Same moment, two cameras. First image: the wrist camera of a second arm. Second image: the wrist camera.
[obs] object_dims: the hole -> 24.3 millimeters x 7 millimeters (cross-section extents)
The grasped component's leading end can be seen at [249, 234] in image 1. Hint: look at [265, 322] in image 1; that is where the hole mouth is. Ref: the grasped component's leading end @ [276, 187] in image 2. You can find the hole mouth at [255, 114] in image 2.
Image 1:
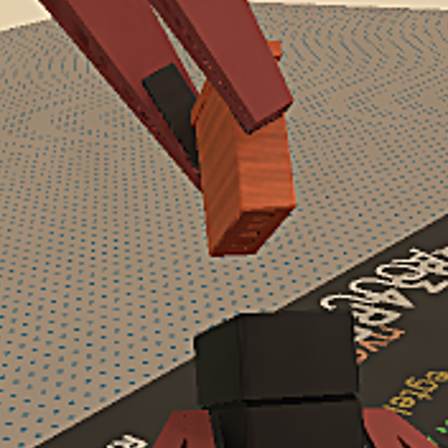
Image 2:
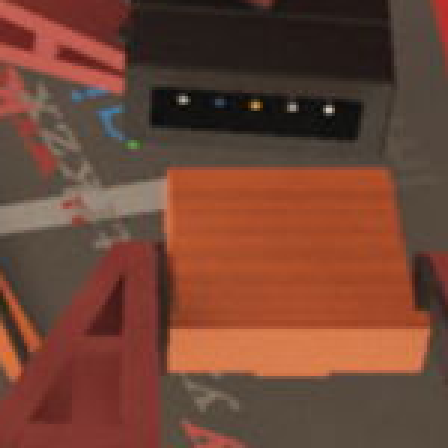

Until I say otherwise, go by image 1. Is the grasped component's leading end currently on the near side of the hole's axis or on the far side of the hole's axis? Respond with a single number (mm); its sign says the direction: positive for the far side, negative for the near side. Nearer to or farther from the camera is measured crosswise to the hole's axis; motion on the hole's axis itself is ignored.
2.1
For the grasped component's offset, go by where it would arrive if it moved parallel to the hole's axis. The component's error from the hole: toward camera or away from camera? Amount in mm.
Away from camera, 2.1 mm.
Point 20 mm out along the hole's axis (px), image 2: [253, 252]
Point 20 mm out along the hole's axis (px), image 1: [252, 163]
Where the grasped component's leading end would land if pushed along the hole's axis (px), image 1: [257, 324]
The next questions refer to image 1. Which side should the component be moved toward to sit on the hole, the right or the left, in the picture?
right
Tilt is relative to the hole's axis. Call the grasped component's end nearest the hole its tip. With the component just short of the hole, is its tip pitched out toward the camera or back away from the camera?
Out toward the camera
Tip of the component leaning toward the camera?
Yes
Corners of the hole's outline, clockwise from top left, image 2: [151, 85], [365, 100], [357, 142], [149, 127]
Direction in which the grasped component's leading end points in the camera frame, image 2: [-0.01, -0.65, 0.76]
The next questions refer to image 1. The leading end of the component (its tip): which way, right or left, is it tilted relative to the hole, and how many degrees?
Right, 1.8°
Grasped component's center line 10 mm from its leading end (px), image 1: [241, 159]
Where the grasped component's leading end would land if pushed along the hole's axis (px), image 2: [276, 112]
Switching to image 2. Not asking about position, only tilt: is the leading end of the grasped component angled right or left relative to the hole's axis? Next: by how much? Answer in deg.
5.4° left
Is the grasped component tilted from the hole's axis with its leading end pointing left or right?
Left
